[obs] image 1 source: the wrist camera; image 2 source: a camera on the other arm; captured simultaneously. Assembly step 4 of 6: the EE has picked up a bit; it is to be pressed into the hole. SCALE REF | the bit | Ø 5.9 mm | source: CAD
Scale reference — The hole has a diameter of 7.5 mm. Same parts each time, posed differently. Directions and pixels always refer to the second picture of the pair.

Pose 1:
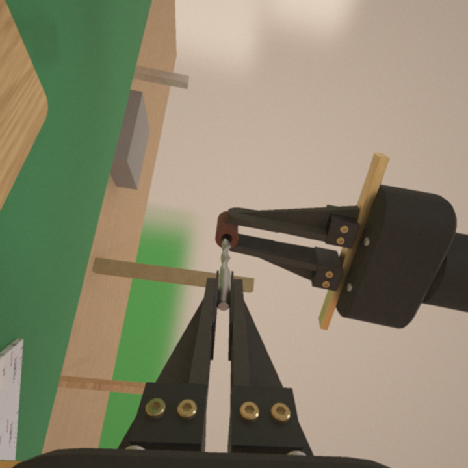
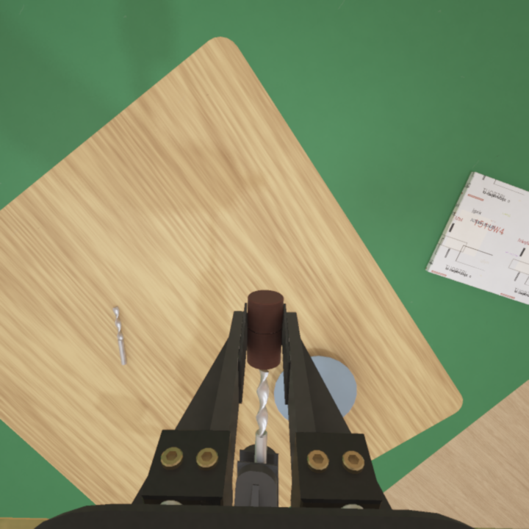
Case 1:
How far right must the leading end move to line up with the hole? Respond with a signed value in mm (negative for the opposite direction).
0
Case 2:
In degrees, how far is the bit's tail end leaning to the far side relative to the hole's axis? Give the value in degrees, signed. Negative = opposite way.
0
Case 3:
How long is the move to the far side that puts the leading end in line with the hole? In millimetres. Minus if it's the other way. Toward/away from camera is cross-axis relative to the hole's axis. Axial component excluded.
0
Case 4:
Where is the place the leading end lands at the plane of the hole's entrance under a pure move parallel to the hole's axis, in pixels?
(263, 359)

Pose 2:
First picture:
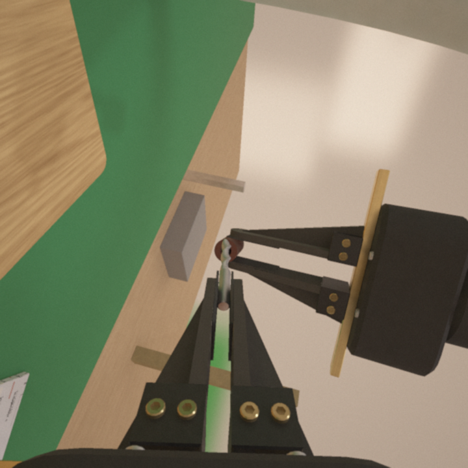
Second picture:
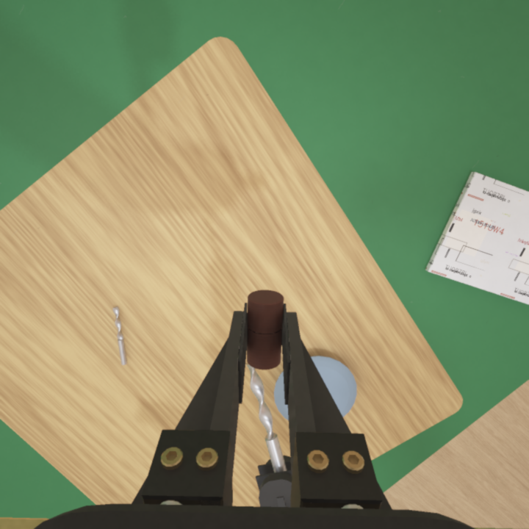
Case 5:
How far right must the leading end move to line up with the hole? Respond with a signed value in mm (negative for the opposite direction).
6
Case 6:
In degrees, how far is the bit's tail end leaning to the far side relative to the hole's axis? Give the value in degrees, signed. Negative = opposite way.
-13
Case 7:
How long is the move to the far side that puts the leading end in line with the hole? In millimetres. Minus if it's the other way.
0
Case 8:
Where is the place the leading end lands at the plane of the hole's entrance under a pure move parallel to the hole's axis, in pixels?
(250, 359)

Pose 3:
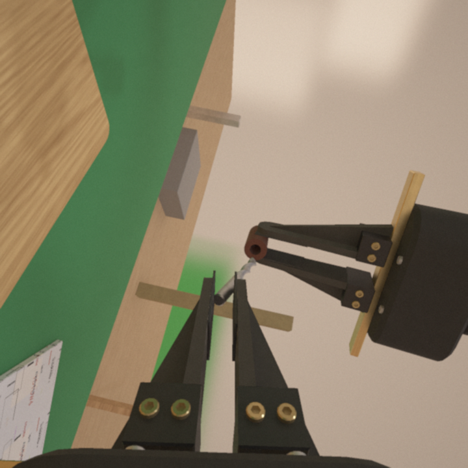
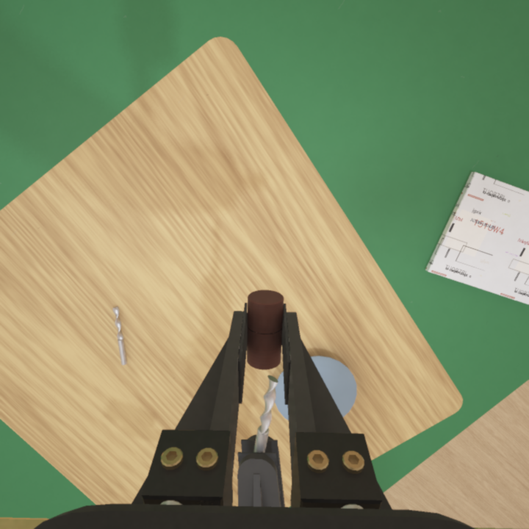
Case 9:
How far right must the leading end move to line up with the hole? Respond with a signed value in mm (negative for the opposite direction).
-4
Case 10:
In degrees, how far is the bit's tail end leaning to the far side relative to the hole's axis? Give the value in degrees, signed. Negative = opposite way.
10
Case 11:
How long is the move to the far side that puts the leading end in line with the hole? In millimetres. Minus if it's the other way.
0
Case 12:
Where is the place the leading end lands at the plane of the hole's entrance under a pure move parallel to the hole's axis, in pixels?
(273, 360)

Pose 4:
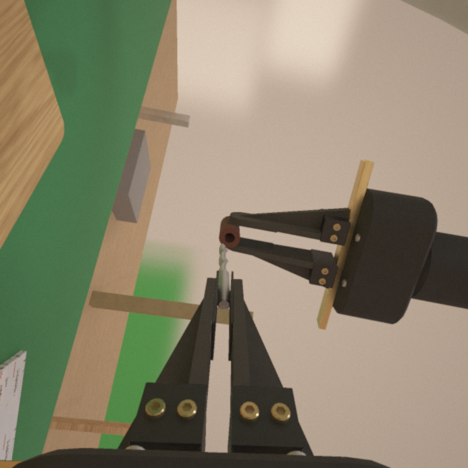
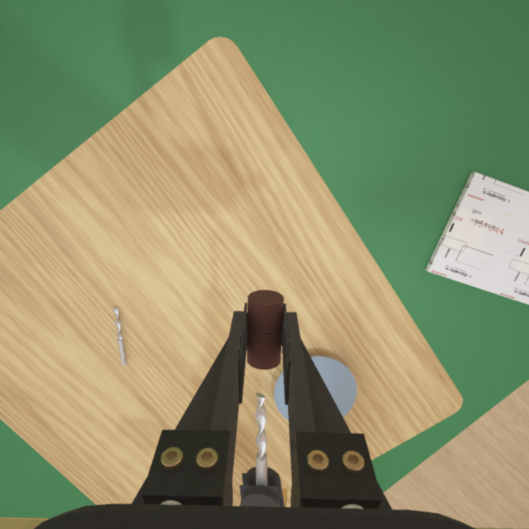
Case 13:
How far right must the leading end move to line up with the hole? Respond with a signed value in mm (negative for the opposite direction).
1
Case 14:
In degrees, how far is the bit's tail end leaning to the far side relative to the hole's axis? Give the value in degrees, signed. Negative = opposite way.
-2
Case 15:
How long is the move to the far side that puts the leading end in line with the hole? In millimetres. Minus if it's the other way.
-4
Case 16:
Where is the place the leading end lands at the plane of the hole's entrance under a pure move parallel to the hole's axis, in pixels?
(261, 354)

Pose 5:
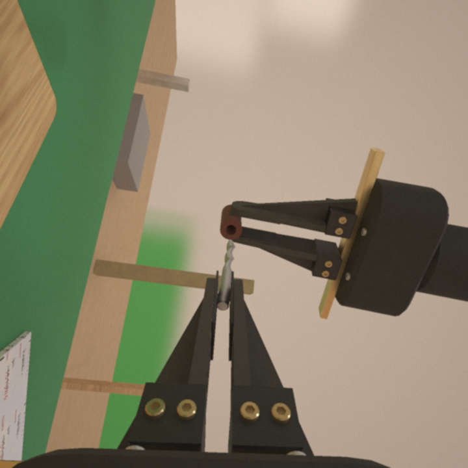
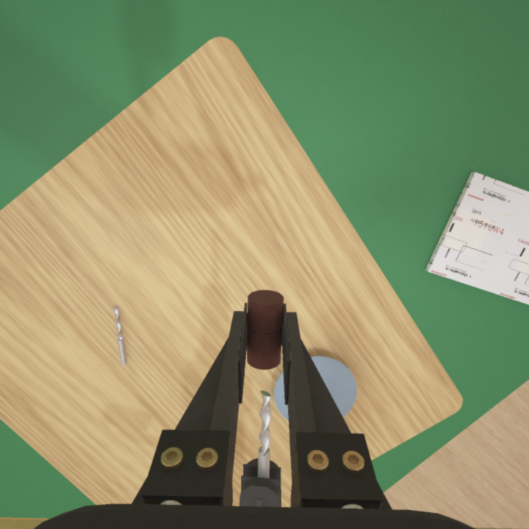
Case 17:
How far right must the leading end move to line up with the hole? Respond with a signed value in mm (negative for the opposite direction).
-1
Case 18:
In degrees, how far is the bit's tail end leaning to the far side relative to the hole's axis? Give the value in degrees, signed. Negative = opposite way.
3
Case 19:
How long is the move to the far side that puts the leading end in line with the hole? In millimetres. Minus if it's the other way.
1
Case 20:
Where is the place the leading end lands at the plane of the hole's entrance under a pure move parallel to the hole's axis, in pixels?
(266, 360)

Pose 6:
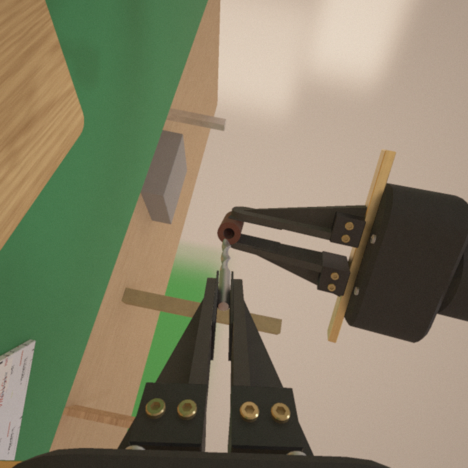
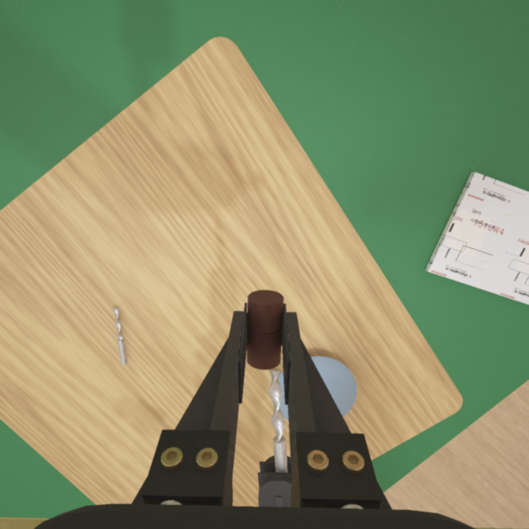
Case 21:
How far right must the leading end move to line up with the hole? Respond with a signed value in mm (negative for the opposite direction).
-4
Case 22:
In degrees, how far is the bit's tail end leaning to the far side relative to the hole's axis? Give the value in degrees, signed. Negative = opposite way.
-7
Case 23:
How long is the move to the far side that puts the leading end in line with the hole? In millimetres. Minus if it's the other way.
0
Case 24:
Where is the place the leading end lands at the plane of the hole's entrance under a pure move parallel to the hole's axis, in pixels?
(273, 359)
